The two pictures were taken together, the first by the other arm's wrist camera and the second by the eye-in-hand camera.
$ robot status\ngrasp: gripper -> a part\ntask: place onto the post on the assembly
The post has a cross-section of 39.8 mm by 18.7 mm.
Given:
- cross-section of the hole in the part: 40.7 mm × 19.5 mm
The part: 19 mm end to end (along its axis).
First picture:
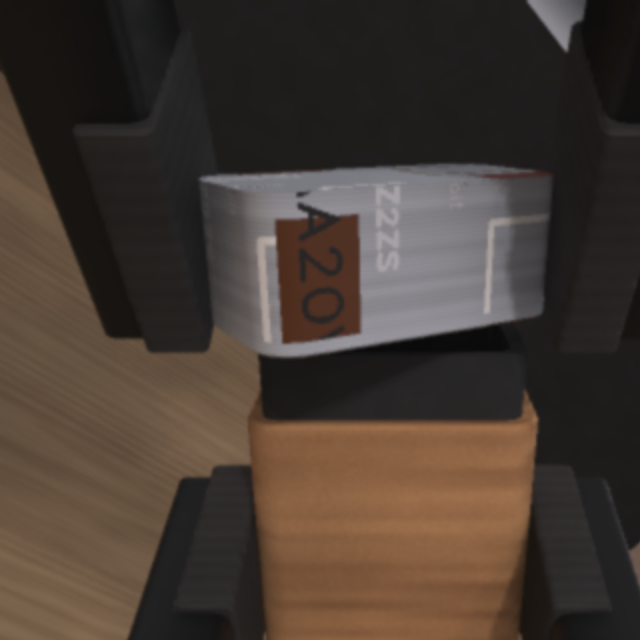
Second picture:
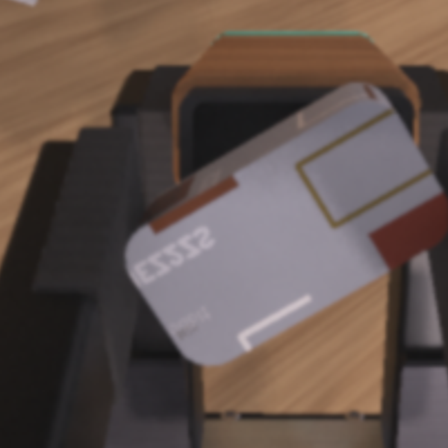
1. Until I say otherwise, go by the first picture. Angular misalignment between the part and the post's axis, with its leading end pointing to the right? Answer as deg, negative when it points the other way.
0.0

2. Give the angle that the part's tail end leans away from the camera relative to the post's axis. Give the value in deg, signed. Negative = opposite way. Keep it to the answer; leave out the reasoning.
0.0

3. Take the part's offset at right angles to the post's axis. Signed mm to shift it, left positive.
-2 mm

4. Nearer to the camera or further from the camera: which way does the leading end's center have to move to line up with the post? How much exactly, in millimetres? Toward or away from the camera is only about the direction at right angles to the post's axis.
8 mm further

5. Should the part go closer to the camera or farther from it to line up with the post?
Farther

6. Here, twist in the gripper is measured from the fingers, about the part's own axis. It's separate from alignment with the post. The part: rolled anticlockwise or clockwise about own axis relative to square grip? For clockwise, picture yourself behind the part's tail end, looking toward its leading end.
Anticlockwise

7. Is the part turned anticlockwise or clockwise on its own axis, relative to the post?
Anticlockwise

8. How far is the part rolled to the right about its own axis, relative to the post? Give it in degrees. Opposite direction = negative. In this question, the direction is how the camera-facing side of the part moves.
31.1

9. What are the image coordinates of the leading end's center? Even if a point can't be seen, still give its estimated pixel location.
[382, 316]

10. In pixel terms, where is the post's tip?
[392, 336]

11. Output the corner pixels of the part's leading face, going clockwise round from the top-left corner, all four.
[202, 319], [461, 283], [558, 314], [269, 363]

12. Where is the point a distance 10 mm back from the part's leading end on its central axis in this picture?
[381, 245]

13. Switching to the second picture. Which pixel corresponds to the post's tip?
[296, 149]

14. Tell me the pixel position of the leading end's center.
[287, 201]

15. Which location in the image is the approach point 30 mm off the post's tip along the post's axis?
[298, 196]

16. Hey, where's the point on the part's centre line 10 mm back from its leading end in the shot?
[287, 219]

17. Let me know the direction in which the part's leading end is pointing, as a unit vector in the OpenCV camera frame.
[0.01, -0.19, 0.98]

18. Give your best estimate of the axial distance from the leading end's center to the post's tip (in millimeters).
5

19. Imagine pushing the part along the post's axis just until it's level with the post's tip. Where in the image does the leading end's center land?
[287, 193]

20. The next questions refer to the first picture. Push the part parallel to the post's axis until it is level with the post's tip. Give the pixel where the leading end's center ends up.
[382, 351]
